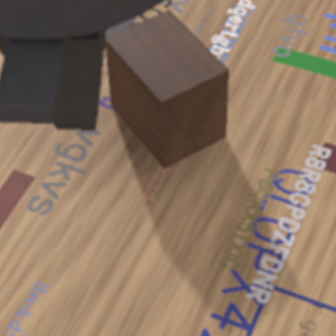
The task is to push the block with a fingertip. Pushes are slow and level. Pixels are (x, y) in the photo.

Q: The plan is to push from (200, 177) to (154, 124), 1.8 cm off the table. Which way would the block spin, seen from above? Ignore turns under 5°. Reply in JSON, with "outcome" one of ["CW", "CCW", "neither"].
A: {"outcome": "CW"}
